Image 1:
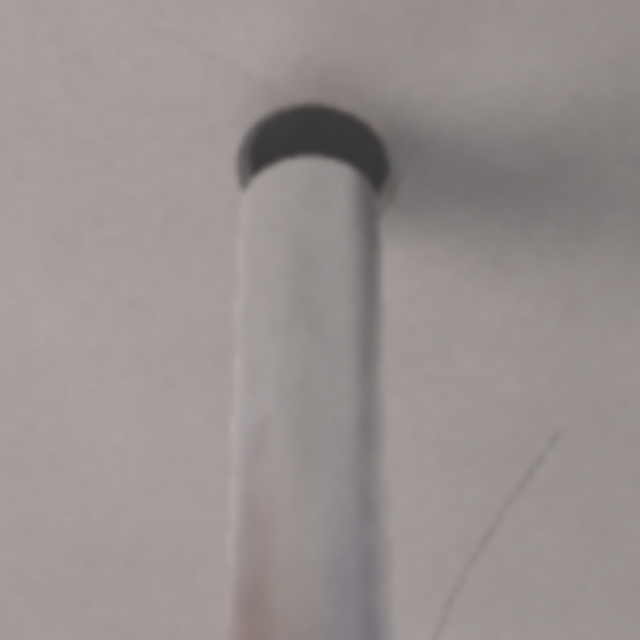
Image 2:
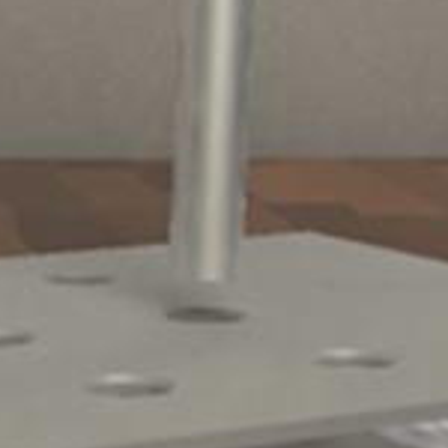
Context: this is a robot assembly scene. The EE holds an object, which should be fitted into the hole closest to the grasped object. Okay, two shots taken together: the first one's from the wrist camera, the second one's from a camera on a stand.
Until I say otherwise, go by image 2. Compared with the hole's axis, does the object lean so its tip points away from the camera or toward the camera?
Toward
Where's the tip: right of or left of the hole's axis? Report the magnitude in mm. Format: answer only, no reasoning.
0.0 mm
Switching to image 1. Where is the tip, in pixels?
(310, 211)
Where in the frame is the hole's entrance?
(317, 172)
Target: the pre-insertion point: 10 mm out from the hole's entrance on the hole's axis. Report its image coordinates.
(301, 254)
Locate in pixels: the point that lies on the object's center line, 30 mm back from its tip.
(310, 528)
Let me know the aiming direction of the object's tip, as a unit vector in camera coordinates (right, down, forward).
[0.00, -0.73, 0.68]
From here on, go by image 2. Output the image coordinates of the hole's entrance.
(203, 314)
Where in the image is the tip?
(204, 279)
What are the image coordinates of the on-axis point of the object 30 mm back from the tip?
(214, 60)
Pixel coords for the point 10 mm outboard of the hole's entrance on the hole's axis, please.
(204, 242)
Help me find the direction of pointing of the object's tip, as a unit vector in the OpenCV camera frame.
[-0.06, 0.99, -0.09]
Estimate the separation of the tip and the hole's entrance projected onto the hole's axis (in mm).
4.9 mm
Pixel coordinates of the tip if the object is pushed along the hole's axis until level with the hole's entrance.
(204, 314)
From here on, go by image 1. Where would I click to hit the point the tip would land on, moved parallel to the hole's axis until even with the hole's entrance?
(317, 172)
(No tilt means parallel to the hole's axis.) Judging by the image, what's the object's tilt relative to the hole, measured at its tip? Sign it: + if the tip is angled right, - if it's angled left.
-7.2°
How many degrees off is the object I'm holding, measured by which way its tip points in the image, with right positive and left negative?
-7.2°
